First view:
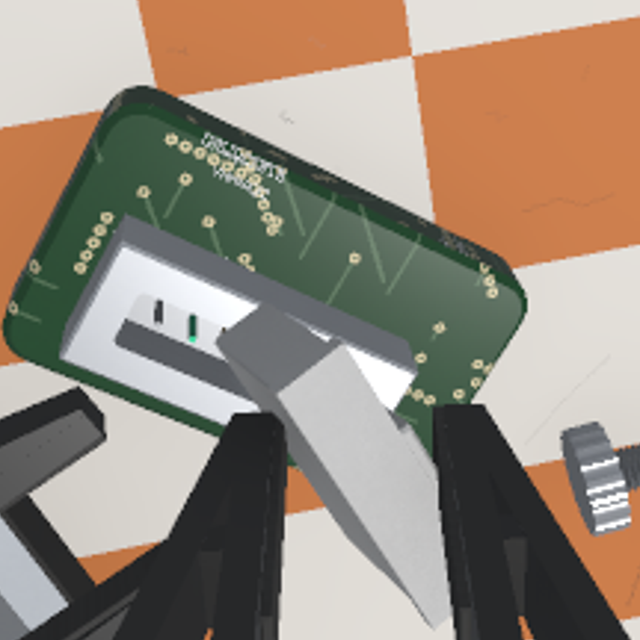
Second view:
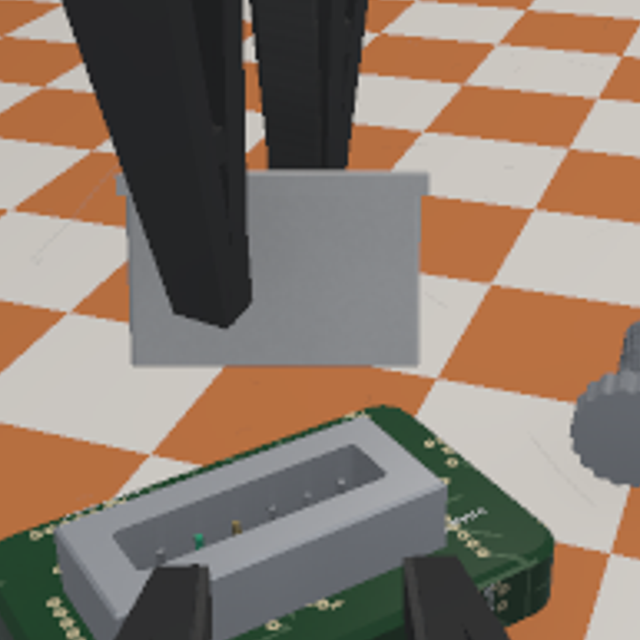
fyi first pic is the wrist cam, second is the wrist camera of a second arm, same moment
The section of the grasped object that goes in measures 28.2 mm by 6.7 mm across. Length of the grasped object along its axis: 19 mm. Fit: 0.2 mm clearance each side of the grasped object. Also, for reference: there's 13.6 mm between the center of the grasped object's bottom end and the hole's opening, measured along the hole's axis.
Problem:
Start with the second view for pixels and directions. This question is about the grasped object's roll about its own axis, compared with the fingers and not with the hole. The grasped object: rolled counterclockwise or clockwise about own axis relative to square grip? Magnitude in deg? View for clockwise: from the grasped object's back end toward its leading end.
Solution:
29° counterclockwise

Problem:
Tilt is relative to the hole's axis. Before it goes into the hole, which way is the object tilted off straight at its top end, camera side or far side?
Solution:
Far side

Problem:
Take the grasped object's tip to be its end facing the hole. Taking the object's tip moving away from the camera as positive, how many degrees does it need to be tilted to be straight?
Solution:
20°

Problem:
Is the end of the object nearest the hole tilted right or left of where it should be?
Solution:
left

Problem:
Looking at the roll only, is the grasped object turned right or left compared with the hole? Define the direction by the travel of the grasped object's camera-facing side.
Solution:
Left

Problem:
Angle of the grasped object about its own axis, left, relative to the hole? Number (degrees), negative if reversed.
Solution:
+32

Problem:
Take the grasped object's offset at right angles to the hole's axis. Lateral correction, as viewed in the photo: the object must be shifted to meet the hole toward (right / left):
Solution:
Left

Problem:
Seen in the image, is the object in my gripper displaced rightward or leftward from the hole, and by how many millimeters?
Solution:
Rightward, 3 mm

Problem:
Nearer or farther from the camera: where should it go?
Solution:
nearer

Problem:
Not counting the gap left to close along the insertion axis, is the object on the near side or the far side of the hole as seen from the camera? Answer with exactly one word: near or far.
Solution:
far
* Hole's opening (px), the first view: [243, 367]
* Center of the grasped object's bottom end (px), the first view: [308, 424]
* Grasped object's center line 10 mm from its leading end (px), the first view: [349, 458]
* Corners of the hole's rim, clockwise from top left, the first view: [140, 291], [368, 389], [339, 438], [111, 343]
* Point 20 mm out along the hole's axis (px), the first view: [251, 465]
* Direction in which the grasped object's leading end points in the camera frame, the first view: [-0.44, -0.18, 0.88]
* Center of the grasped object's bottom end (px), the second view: [276, 361]
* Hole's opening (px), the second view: [253, 503]
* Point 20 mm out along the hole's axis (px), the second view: [242, 333]
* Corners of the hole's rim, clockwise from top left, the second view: [109, 533], [353, 442], [389, 475], [138, 573]
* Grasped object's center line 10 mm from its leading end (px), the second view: [275, 261]
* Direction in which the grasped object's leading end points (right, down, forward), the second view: [0.00, 0.98, 0.19]
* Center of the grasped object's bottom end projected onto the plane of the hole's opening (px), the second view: [282, 471]
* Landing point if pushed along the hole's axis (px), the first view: [298, 361]

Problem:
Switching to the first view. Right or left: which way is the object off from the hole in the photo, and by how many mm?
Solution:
Right, 6 mm

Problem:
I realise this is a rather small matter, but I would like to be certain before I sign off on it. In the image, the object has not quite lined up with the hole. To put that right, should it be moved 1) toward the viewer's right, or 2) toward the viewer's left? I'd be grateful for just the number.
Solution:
2
